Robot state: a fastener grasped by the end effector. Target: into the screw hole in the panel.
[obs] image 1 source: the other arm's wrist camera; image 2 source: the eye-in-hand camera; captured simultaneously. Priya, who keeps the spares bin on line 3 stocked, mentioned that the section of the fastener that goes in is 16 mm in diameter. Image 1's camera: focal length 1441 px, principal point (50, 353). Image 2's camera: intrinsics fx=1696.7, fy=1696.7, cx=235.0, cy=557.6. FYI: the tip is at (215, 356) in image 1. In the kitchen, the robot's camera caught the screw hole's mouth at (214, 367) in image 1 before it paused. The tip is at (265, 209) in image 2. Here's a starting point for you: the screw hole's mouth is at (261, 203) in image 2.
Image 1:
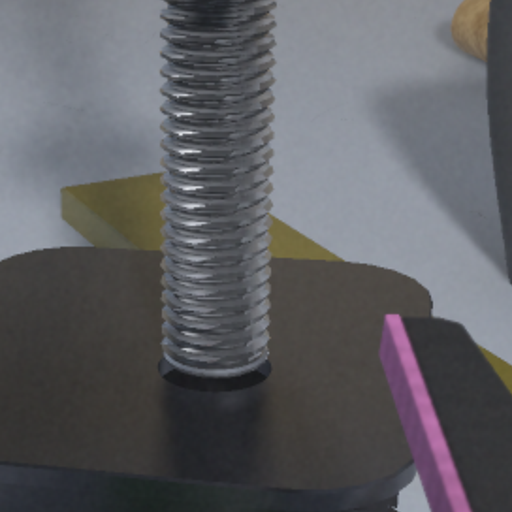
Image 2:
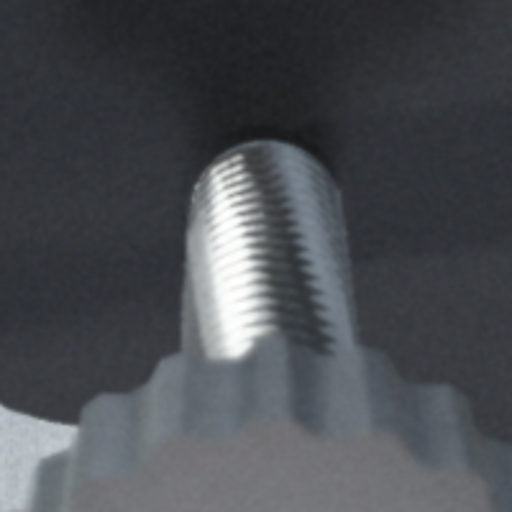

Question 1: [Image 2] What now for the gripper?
It's lined up and straight, so slide it straight in.
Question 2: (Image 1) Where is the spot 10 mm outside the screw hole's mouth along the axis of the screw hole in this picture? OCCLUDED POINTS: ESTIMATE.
(214, 304)
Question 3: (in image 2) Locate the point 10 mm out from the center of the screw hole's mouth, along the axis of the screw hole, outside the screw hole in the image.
(262, 243)
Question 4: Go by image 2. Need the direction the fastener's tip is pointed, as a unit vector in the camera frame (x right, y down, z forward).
[0.00, -0.57, 0.82]
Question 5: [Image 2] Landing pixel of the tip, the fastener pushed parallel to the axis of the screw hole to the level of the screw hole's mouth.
(264, 204)
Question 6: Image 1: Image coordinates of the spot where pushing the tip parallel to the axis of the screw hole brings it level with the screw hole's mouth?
(215, 365)
